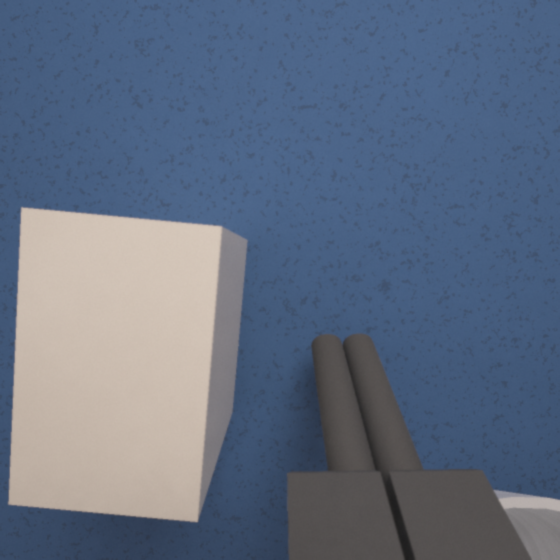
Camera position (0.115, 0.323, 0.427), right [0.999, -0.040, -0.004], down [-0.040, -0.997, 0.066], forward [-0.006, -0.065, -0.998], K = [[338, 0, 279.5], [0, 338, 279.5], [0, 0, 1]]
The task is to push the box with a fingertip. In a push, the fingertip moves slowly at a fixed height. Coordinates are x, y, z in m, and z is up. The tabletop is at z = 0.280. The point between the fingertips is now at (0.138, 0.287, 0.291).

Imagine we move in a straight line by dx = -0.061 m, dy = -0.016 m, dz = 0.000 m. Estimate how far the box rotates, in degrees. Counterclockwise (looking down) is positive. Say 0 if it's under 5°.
-36
